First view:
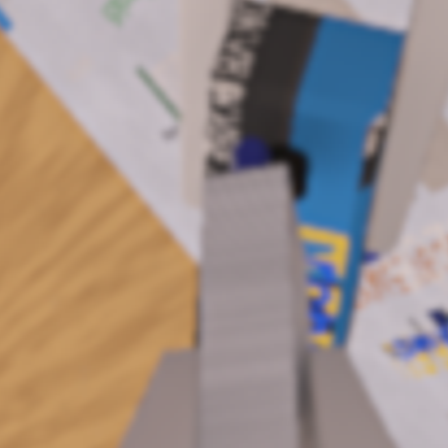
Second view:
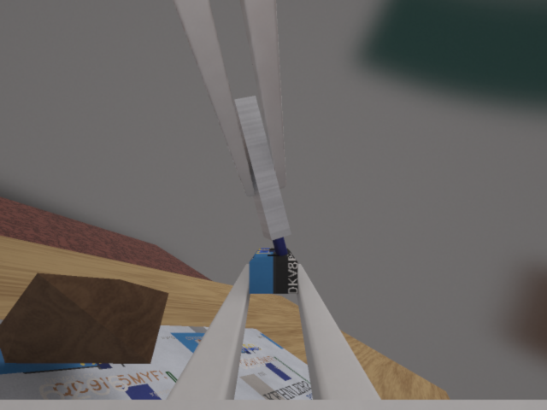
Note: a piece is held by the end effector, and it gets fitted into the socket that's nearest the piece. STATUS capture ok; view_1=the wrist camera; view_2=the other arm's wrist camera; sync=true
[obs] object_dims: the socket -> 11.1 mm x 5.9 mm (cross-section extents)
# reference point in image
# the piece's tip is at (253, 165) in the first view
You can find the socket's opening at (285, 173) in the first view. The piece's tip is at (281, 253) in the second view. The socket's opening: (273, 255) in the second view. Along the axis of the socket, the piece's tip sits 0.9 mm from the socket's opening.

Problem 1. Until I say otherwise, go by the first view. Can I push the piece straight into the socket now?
Not yet. Swing the piece's back end 13° left and 10° away from the camera, pivoting on its tip. Twist it 16° clockwise, as seen from its back end. Shift the piece 4.2 mm right and 0.8 mm away from the camera. Then guide it straight in.
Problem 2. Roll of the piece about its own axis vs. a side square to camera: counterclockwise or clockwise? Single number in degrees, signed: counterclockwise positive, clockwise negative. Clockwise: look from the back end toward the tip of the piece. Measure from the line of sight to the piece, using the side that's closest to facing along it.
10
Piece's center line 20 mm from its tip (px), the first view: (256, 280)
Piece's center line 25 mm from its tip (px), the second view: (269, 205)
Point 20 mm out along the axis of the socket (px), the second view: (273, 215)
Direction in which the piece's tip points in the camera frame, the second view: [0.25, 0.96, 0.08]
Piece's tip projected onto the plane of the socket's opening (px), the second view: (281, 255)
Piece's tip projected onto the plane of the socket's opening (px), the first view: (255, 159)
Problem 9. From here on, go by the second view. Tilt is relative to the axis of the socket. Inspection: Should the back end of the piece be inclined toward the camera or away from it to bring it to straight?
The back end should be inclined 9° away from the camera.
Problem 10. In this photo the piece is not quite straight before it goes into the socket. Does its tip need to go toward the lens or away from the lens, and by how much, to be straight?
Toward the lens, 9°
